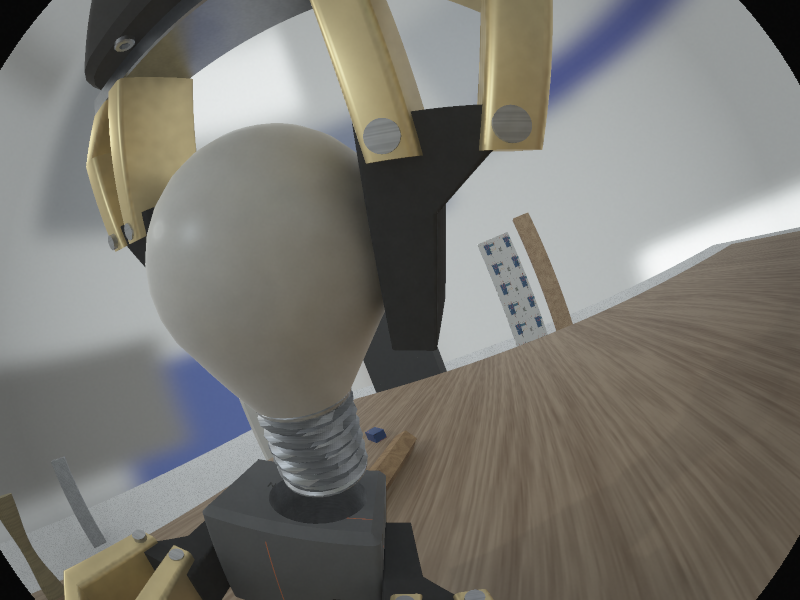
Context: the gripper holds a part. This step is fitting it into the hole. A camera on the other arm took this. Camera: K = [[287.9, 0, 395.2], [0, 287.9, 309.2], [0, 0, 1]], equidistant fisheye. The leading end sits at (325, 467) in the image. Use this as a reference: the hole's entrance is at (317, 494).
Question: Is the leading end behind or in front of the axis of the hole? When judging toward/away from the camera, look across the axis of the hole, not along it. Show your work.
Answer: Leading end at (325, 467), hole at (317, 494)
Gap along the axis ≈ 6.1 mm
Pushed straight in, it lands at (326, 485)
Its miss has a component of 9.1 px away from the viewer
Scale that way ≈ 1.75 px/mm
Offset = 9.1 / 1.75 = 5.2 mm
=> behind

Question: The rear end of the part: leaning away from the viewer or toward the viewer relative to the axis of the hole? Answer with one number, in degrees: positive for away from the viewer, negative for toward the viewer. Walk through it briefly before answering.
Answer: If it were straight, the part would be seen about 63° from end-on
It's seen about 50° from end-on
Its rear end leans 63 - 50 = 13° toward the viewer, so its leading end points away from the viewer
=> -13

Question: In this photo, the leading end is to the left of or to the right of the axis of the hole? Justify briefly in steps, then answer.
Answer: Leading end at (325, 467), hole at (317, 494)
Gap along the axis ≈ 6.1 mm
Pushed straight in, it lands at (326, 485)
Its miss has a component of 9.6 px to the right
Scale that way ≈ 3.5 px/mm
Offset = 9.6 / 3.5 = 2.7 mm
=> right

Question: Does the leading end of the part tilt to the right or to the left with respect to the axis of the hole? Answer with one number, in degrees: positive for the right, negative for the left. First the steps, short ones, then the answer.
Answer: Leading end at (325, 467)
50 mm back along its center line: (279, 293)
If it were straight, that would be at (320, 291)
The difference has a component of 38.8 px to the left
At about 3.99 px/mm, that's 38.8 / 3.99 = 9.7 mm
Its rear end leans asin(9.7 / 50) = 11° that way, so its leading end points to the right
=> +11
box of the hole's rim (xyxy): [268, 472, 367, 523]
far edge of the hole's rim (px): (316, 472)
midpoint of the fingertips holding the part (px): (288, 320)
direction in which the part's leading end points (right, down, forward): [0.12, 0.97, 0.21]
